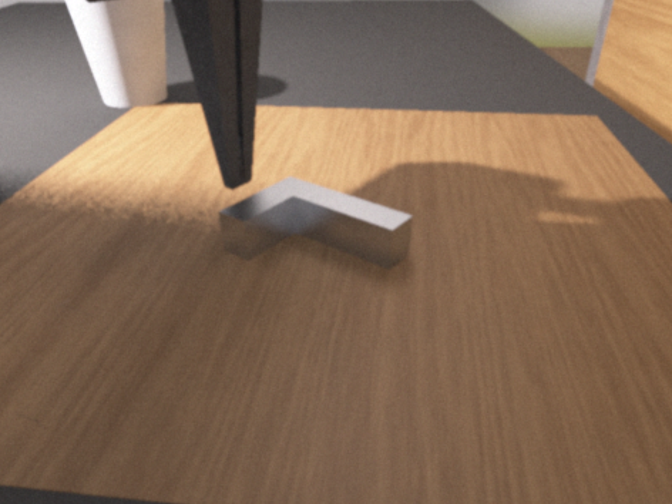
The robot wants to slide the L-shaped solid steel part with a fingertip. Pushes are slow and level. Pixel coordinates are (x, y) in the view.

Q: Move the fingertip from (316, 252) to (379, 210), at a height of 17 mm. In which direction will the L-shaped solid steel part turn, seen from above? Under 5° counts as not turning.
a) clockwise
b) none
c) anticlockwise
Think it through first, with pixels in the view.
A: In the view, it goes mostly right.
The center of mass is at (312, 220). Projected to the push's height, it's at (312, 210).
The push's line passes below the center of mass.
Pushing right, below the center of mass, turns it counterclockwise.
Answer: c
